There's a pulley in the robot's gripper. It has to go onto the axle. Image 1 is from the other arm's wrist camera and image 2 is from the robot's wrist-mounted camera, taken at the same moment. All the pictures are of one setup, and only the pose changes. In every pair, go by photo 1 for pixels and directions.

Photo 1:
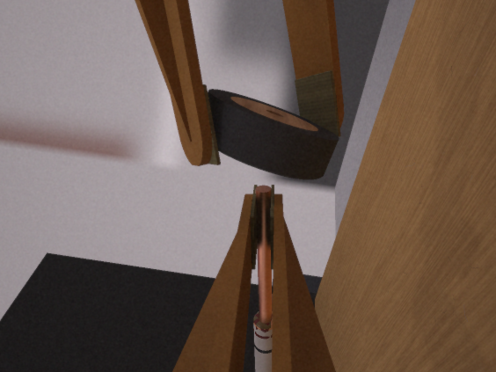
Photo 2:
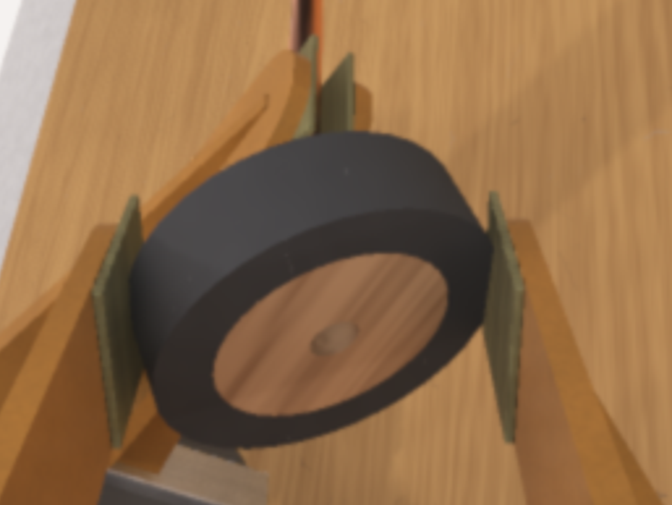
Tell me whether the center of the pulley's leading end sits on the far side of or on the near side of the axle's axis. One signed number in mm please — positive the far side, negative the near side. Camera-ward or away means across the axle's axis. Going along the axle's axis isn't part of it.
+1.1

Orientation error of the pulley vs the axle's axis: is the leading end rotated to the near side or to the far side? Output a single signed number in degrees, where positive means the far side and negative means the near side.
-7

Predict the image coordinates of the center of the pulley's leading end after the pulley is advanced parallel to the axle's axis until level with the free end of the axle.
(261, 187)

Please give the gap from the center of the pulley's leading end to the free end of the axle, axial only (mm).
14.9

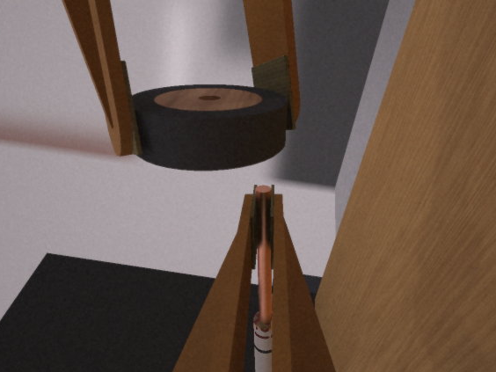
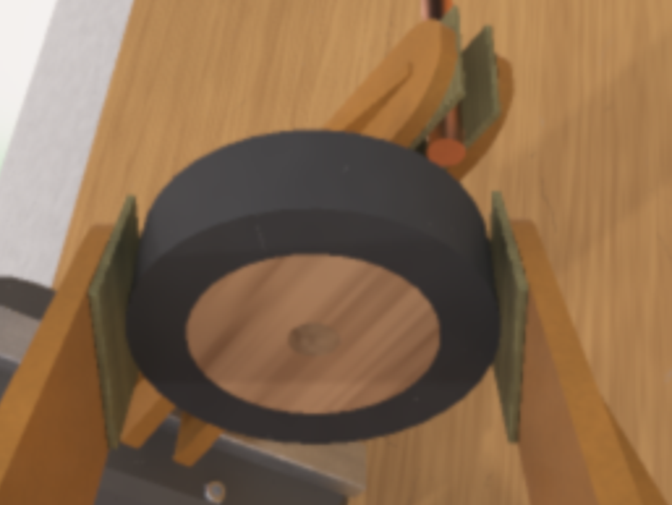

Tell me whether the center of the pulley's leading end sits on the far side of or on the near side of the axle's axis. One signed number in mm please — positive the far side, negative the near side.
-8.2

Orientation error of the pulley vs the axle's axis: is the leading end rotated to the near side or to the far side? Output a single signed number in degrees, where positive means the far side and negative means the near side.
-1

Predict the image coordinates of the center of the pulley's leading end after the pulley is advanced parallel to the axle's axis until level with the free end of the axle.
(215, 201)

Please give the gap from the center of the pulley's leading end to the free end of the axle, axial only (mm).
22.4

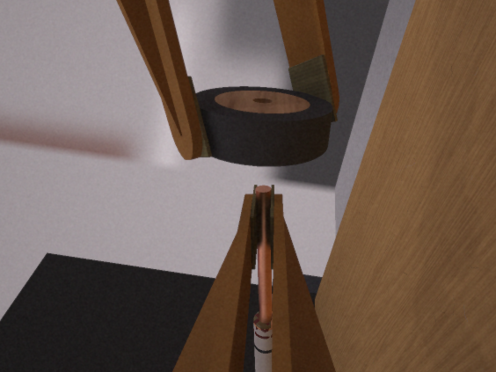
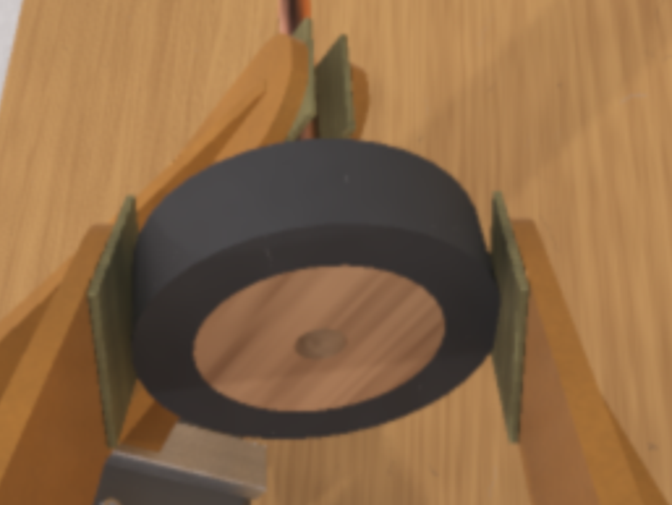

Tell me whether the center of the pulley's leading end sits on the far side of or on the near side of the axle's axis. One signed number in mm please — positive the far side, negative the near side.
+1.9

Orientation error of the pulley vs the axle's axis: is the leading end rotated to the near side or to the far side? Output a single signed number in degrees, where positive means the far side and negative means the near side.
0

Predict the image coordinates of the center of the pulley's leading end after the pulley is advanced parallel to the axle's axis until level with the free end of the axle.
(261, 186)

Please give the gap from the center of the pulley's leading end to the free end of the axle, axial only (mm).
18.8

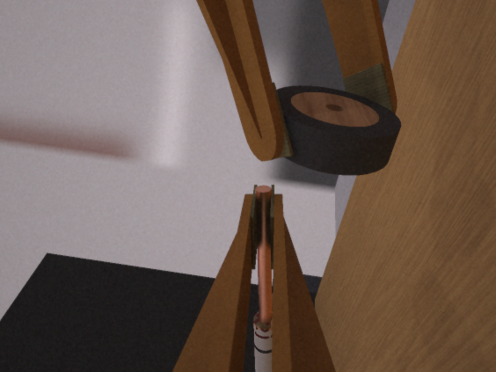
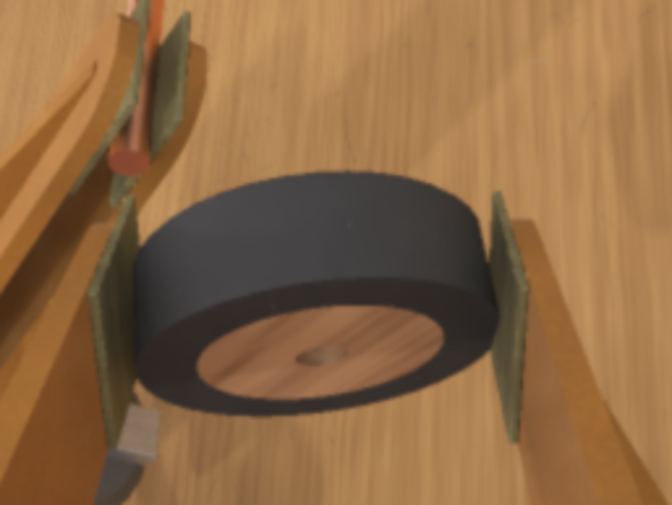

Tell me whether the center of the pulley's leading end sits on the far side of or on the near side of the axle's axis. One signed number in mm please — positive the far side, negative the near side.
+11.3

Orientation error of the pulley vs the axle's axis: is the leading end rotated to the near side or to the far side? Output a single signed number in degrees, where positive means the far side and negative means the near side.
+6

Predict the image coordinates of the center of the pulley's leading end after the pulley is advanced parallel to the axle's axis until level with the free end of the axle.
(323, 177)

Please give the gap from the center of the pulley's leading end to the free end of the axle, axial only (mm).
14.8

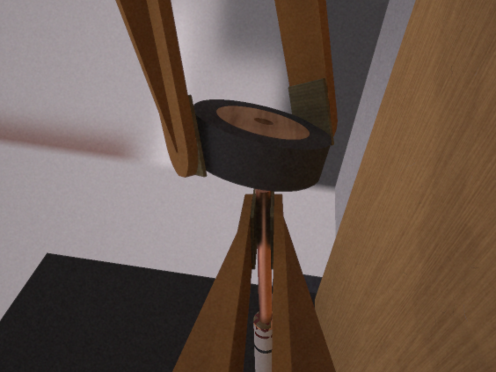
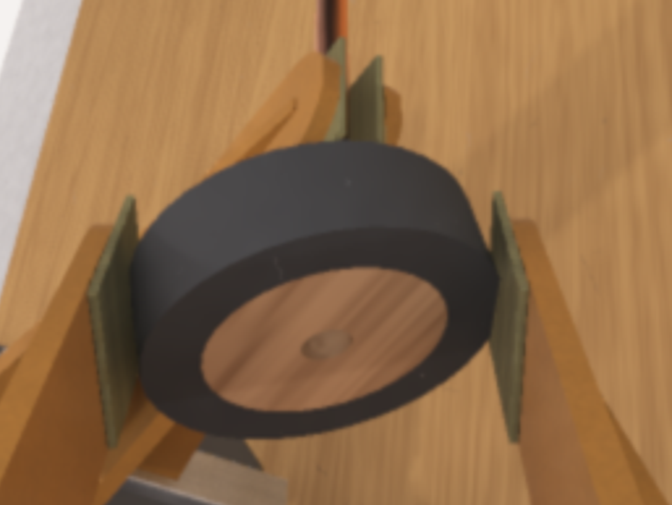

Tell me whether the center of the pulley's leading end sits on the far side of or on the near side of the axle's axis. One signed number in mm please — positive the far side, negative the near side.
-1.6

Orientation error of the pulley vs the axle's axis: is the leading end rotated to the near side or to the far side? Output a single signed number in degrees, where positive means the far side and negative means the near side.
-1

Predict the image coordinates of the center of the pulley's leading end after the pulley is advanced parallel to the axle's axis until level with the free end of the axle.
(255, 190)

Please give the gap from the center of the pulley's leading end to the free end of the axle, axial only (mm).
12.7

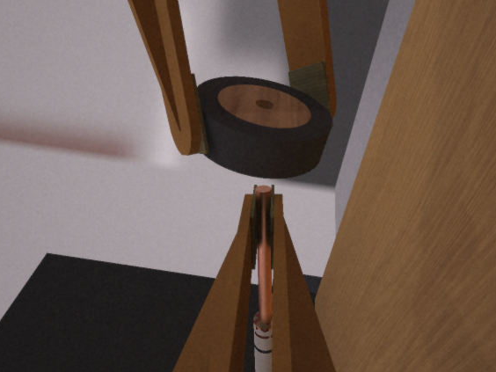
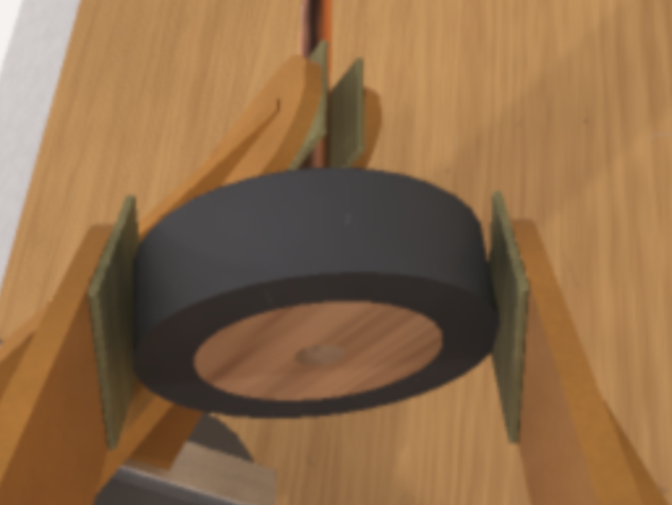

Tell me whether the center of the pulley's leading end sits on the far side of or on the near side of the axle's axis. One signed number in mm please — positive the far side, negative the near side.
+4.3

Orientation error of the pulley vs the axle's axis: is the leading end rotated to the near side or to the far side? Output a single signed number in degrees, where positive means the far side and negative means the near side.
+10

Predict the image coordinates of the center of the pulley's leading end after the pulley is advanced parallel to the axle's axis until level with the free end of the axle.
(258, 183)

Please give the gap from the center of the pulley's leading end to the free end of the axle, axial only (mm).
18.1
